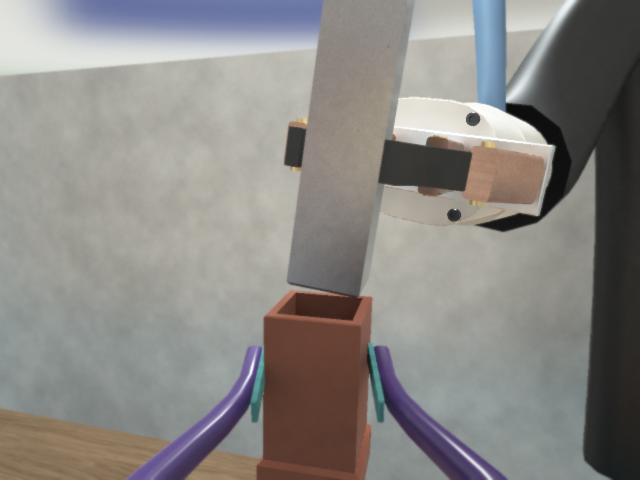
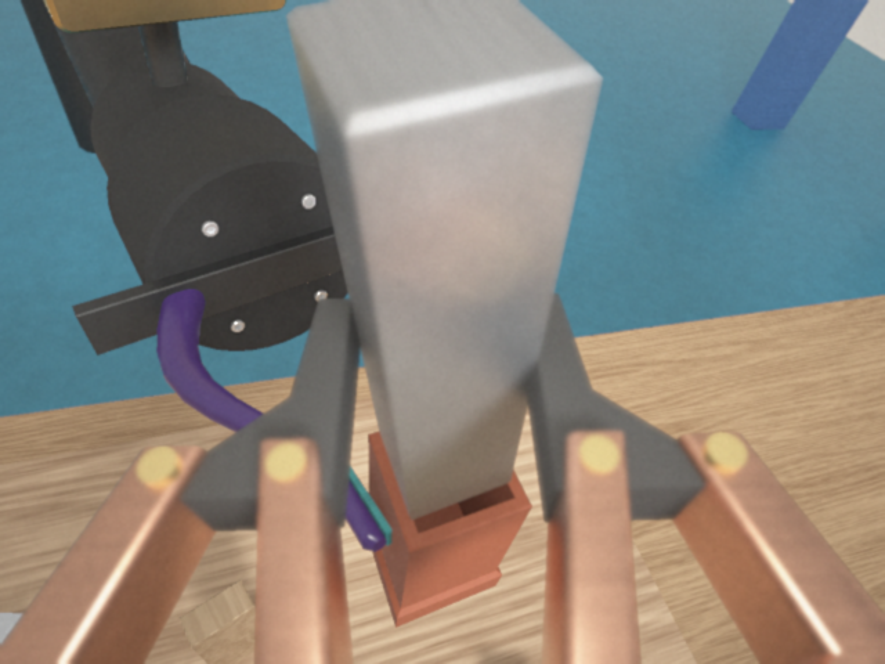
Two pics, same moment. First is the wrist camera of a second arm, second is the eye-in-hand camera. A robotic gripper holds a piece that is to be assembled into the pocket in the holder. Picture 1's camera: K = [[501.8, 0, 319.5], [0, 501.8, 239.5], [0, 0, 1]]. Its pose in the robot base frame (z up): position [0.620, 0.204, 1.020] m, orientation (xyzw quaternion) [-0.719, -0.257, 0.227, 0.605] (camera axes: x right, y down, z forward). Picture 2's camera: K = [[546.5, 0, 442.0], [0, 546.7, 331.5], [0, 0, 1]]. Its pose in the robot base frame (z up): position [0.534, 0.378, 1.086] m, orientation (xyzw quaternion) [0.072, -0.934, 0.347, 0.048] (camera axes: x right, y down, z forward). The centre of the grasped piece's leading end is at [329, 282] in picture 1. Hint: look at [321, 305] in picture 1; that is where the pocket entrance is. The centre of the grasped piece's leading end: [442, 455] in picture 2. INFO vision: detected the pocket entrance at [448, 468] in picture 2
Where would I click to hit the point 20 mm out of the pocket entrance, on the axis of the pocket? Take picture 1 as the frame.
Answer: [323, 242]

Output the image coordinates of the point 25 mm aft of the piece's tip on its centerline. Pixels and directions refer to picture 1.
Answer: [341, 202]

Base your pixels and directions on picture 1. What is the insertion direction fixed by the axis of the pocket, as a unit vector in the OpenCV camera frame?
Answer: [-0.02, 0.98, 0.18]

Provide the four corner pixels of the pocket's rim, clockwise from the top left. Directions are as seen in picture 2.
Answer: [383, 440], [473, 412], [515, 498], [418, 533]

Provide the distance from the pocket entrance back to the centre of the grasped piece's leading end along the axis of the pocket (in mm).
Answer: 8

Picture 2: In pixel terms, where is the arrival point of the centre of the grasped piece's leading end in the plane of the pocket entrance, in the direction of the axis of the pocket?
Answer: [439, 471]

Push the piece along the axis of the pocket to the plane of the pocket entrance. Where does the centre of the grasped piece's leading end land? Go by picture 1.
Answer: [328, 306]

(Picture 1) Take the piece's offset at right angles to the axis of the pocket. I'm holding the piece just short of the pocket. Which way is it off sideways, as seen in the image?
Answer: Right.

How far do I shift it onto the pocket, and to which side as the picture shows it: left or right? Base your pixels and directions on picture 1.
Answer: 2 mm to the left

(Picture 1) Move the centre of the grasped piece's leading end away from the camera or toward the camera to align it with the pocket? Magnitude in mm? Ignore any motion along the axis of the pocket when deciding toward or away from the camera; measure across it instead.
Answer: 0 mm

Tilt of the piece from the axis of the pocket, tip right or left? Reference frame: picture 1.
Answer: left

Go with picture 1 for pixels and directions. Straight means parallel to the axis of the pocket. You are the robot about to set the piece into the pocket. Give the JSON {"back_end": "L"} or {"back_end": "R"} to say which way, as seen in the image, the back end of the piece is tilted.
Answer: {"back_end": "R"}

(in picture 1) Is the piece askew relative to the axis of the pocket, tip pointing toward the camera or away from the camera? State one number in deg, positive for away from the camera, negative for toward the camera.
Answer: 1

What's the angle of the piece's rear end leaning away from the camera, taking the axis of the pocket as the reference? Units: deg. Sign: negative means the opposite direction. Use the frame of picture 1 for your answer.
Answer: -1

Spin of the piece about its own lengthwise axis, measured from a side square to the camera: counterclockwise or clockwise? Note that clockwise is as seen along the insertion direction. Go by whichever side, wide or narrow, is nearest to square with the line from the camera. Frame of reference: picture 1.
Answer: clockwise

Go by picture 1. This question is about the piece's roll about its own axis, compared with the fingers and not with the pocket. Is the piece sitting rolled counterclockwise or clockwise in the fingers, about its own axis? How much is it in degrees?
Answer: 20° counterclockwise
